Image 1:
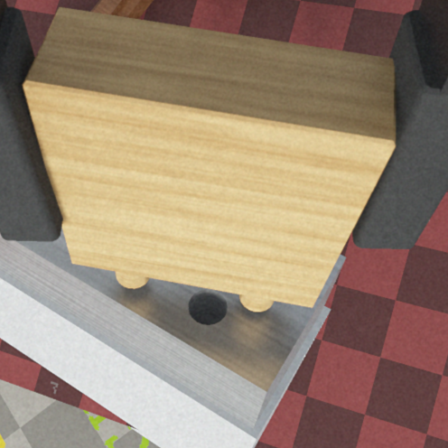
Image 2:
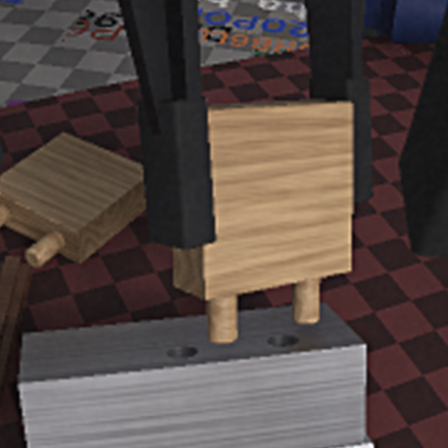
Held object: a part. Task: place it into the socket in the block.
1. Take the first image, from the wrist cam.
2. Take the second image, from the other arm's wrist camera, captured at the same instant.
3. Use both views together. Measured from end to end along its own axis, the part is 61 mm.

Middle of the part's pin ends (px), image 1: [194, 285]
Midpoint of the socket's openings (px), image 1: [156, 277]
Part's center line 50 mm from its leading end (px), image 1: [210, 126]
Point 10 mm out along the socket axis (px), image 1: [154, 254]
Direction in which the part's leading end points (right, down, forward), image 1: [-0.03, 0.50, 0.87]
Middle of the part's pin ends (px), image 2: [265, 329]
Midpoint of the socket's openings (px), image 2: [233, 346]
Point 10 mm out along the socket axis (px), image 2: [231, 311]
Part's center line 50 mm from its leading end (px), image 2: [263, 145]
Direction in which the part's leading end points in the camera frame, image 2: [0.03, 0.96, 0.26]
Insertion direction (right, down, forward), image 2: [0.07, 0.96, 0.28]
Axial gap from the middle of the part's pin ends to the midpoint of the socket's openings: 3.1 mm
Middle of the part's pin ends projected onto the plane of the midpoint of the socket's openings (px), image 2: [265, 340]
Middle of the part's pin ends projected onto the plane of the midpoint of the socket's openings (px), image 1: [194, 292]
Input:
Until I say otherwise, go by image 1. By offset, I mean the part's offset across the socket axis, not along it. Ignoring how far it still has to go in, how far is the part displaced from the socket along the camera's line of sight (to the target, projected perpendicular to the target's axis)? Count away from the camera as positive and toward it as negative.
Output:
-4.2 mm
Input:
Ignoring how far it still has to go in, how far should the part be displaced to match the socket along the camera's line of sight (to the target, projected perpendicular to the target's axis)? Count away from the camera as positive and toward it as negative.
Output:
+4.2 mm
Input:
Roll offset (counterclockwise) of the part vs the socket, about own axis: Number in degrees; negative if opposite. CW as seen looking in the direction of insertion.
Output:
22
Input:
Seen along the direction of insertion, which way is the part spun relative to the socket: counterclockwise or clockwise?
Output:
It's spun counterclockwise.
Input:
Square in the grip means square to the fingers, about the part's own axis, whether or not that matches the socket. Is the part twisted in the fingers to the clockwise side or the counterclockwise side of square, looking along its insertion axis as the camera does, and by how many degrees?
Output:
the clockwise side, 9 degrees
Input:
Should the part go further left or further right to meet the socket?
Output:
left
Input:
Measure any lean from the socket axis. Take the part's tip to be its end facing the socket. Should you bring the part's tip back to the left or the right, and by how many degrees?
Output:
The right, 2°
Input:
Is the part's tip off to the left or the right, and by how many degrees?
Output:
The left, 2°
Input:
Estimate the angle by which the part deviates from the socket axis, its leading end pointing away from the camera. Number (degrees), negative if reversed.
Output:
1
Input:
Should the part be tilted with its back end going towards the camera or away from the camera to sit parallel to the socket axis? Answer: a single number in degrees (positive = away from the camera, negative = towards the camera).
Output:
1
